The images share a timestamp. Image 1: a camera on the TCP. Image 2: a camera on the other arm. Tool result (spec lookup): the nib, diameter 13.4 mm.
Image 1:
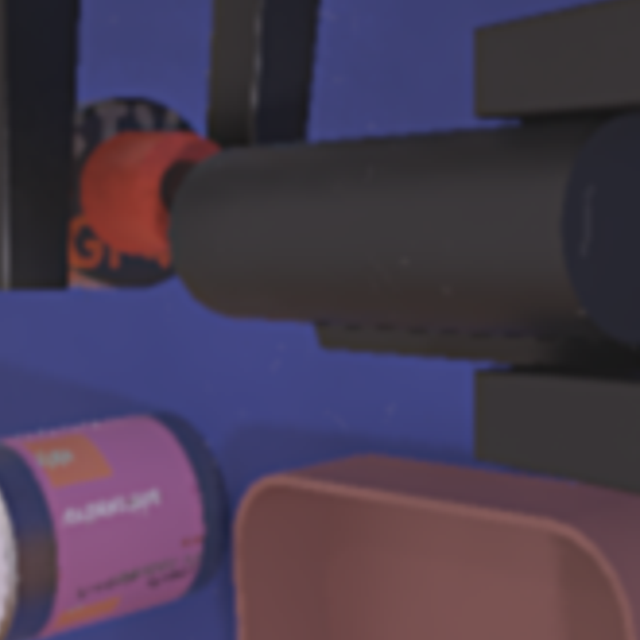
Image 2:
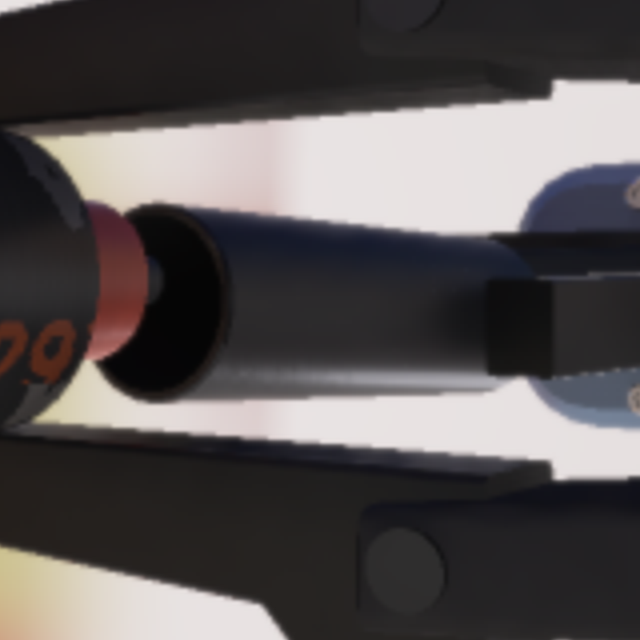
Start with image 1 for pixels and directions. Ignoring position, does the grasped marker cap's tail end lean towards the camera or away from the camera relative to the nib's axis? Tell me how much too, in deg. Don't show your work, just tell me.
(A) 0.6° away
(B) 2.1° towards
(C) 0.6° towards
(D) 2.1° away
B

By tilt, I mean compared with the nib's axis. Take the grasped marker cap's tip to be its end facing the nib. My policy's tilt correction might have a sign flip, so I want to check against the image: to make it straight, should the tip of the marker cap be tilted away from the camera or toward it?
The tip should be tilted toward the camera.

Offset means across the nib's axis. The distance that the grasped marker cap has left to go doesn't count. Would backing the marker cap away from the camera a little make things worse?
No

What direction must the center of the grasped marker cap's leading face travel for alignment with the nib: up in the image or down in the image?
up

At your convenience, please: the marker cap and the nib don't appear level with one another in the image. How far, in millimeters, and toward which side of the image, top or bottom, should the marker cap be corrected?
Toward the top, 4.5 mm
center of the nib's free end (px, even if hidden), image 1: (222, 188)
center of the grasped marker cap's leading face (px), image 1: (243, 233)
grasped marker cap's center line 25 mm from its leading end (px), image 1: (402, 231)
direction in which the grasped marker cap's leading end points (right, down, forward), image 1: [-0.71, 0.01, 0.70]
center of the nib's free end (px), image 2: (142, 279)
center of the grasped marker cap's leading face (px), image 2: (150, 302)
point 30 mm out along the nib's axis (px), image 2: (354, 279)
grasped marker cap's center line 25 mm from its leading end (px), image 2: (321, 309)
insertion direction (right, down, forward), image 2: [-0.72, 0.00, -0.70]
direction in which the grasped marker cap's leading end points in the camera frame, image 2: [-0.72, -0.04, -0.70]
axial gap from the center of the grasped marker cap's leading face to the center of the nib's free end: 6.4 mm
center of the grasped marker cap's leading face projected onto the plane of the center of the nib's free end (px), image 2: (99, 303)
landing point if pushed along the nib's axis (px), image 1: (206, 233)

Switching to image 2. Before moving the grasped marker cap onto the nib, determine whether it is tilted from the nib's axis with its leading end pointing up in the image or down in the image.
up

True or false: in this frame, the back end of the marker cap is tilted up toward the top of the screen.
False

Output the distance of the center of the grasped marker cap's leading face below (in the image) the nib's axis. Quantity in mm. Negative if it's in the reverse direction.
1.9

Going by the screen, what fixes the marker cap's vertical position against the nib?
Bring it higher
